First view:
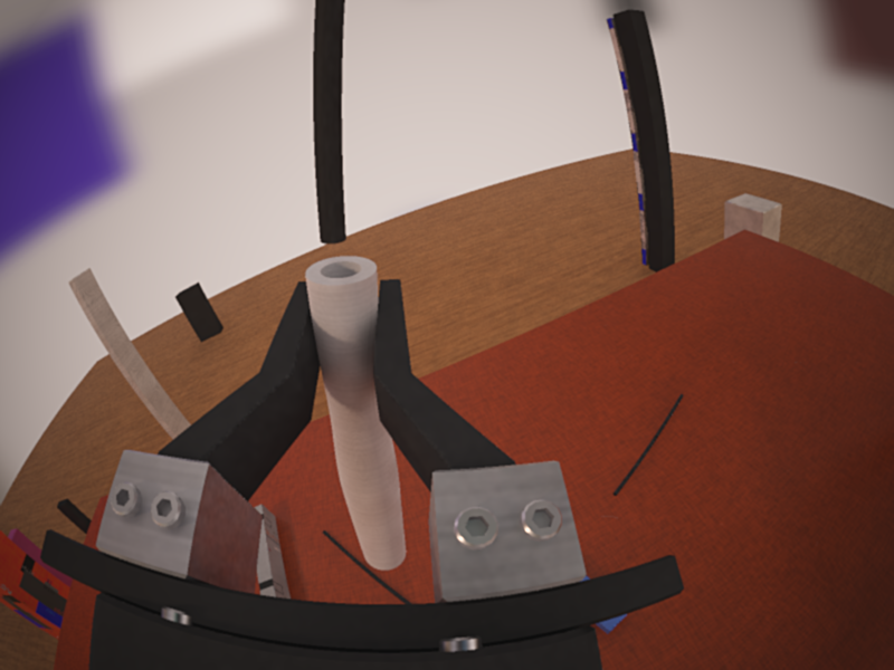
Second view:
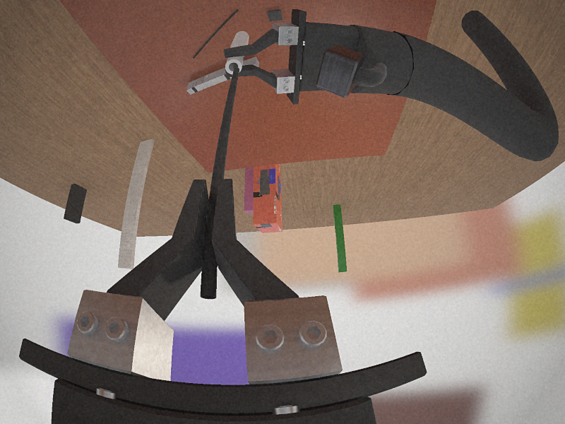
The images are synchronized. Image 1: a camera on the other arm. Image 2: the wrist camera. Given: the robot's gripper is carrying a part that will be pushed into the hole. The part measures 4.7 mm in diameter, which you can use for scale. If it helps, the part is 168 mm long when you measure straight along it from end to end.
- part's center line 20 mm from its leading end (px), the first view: (327, 126)
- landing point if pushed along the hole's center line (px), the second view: (237, 67)

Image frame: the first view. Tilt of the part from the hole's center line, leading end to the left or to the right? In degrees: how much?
0°

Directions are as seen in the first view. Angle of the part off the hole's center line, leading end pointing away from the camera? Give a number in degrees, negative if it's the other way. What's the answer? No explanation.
0
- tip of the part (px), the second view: (236, 69)
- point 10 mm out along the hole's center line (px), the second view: (232, 70)
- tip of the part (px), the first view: (333, 239)
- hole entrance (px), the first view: (340, 269)
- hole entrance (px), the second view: (233, 67)
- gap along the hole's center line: 7.1 mm
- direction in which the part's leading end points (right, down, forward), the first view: [-0.05, 0.85, 0.53]

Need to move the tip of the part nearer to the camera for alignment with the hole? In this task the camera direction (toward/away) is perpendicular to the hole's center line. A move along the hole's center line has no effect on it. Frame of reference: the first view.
no

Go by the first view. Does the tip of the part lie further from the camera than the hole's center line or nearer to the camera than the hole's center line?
nearer

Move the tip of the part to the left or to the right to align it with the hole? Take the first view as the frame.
right

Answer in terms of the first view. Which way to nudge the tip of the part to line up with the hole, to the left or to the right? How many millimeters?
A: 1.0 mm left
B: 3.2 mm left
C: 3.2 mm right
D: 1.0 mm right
D
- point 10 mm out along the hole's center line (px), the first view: (337, 219)
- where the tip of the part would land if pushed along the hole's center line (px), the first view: (336, 276)
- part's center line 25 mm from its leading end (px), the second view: (234, 81)
